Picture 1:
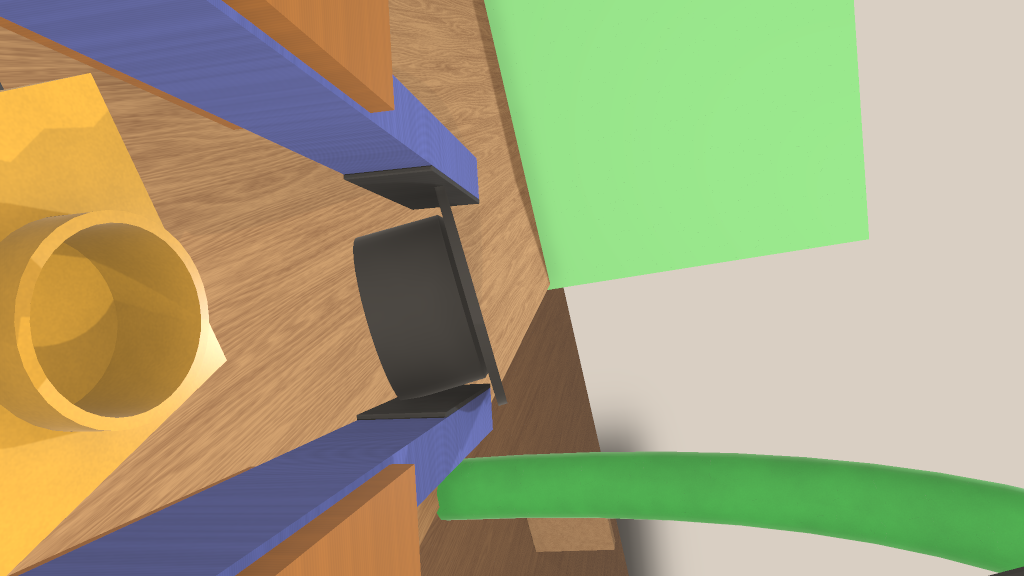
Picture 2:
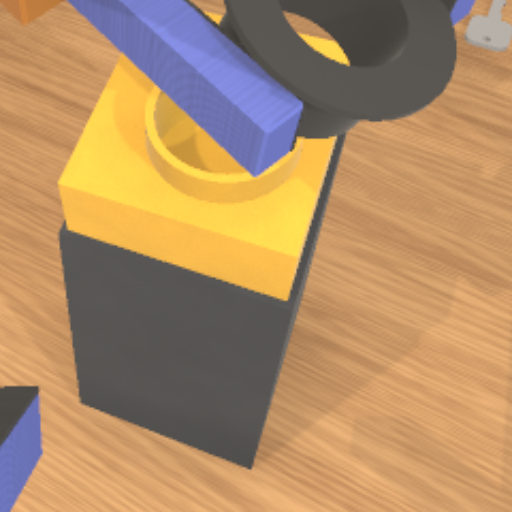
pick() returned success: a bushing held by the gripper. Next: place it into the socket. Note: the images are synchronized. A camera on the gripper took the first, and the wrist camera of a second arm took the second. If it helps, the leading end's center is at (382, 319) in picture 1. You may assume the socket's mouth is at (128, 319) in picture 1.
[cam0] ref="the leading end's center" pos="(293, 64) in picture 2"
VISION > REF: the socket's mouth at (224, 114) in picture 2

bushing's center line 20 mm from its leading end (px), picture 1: (468, 294)
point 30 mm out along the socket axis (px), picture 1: (255, 310)
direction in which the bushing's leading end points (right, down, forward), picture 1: [-0.96, 0.28, -0.06]
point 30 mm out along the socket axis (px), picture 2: (229, 44)
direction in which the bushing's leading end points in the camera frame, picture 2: [-0.25, 0.48, 0.84]
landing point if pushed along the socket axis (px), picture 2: (275, 173)
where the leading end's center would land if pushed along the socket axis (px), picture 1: (211, 329)
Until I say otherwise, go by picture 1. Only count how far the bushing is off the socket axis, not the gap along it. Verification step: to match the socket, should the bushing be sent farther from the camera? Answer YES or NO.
NO
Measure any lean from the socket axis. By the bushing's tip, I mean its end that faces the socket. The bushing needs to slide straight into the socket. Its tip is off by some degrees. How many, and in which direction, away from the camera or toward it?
17 degrees, toward the camera.
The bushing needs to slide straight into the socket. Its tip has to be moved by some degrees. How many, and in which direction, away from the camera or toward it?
17 degrees, away from the camera.
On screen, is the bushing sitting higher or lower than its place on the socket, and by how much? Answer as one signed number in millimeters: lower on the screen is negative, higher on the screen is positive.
-3 mm
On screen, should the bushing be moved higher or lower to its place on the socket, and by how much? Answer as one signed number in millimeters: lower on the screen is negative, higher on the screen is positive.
+3 mm
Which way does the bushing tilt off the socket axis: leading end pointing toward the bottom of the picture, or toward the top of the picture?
down
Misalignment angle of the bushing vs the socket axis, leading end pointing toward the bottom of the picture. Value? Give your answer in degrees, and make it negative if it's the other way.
+13
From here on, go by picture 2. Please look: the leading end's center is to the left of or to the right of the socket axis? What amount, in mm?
right, 15 mm
